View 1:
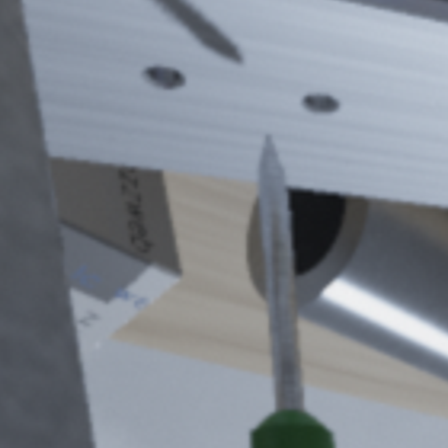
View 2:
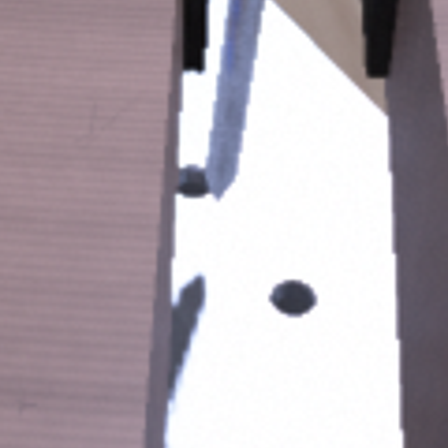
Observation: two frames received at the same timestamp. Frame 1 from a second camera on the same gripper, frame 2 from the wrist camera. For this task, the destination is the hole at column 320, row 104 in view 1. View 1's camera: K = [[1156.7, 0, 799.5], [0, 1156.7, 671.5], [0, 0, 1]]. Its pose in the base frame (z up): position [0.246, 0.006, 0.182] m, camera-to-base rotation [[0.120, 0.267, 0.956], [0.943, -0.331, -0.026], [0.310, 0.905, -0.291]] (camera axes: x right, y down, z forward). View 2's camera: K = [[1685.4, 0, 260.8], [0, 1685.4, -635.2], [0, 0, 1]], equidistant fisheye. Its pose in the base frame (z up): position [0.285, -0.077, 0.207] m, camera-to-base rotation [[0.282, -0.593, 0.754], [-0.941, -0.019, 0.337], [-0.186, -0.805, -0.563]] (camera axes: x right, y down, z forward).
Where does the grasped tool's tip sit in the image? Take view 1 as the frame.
(268, 135)

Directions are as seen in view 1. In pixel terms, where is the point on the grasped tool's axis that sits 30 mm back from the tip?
(290, 414)

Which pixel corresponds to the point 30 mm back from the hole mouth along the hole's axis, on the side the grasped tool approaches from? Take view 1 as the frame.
(357, 370)

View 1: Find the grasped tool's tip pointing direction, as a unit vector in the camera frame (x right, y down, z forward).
[-0.11, -0.99, 0.06]

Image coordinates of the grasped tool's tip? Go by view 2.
(217, 201)

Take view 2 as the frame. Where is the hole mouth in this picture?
(193, 181)

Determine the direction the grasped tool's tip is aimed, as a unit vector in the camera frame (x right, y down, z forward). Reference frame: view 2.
[-0.10, 0.89, 0.45]

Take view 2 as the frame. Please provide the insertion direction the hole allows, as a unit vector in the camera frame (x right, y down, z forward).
[-0.06, 0.91, 0.42]

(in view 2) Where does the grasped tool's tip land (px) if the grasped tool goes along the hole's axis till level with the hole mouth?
(214, 238)

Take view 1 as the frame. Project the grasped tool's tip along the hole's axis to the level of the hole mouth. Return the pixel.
(261, 83)

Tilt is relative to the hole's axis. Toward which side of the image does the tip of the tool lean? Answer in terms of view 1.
Right

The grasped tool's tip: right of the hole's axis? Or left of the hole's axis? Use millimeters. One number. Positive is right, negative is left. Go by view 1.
-5.7

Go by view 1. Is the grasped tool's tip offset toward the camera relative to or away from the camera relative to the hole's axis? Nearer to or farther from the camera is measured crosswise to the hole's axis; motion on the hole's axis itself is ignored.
toward

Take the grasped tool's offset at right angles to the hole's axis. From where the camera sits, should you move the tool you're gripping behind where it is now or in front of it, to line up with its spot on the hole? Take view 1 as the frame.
Behind

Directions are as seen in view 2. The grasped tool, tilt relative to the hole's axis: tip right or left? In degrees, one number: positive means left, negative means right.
+2

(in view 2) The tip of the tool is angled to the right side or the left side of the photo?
It is angled to the left side.
